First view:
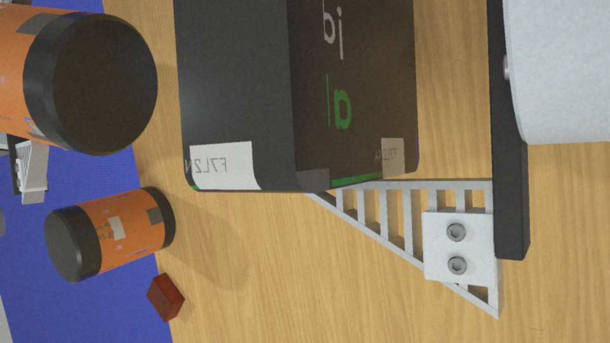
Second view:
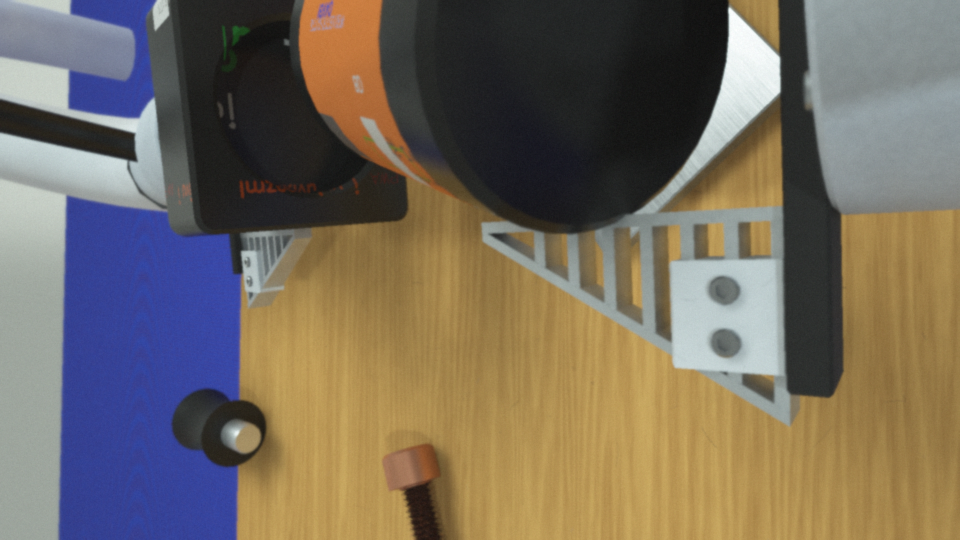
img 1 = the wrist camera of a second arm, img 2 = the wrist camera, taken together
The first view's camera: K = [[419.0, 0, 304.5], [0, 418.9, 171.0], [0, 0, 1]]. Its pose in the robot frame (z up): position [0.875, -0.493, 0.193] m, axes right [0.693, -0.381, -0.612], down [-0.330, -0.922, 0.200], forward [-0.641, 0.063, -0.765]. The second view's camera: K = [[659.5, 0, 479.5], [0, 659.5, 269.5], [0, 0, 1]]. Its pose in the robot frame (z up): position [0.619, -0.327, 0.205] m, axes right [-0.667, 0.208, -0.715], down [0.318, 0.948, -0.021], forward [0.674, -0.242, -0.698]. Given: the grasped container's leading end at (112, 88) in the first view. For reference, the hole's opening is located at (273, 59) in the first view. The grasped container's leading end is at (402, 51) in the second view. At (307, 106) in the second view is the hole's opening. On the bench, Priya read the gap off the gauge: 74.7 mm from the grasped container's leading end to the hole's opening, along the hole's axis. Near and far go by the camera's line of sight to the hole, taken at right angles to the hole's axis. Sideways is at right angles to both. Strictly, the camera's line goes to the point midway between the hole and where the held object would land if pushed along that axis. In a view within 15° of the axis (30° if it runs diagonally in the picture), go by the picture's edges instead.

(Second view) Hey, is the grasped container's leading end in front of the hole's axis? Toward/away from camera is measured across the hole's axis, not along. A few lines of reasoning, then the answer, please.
The second view: leading end at (402, 51), hole at (307, 106)
The first view: leading end at (112, 88), hole at (273, 59)
Let g be the gap along the axis, d the offset away from the second view's camera, and s the offset downward in the second view
s ≈ -3.4 mm
In the second view it looks 27.1 mm out along the axis: 0.44 g + 0.9 d + 0.01 s = 27.1
In the first view it looks 65.2 mm out along the axis: 0.82 g - 0.45 d - 0.36 s = 65.2
Solving: g = 74.6 mm, d = -6.3 mm
Answer: yes

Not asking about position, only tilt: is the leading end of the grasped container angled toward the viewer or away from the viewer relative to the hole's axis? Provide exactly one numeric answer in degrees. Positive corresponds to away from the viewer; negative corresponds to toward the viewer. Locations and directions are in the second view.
16
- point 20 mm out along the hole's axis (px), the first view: (226, 69)
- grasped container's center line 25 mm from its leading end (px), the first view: (67, 80)
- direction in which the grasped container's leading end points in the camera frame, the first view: [0.92, 0.21, -0.34]
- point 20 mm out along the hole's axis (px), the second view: (332, 95)
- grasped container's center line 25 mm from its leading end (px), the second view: (443, 51)
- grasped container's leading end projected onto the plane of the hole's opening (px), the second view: (286, 104)
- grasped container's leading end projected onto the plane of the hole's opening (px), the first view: (258, 57)

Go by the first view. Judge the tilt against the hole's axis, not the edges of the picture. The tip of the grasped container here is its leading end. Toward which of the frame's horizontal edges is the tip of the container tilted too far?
Toward the bottom edge

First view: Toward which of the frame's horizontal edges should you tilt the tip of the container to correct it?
Toward the top edge
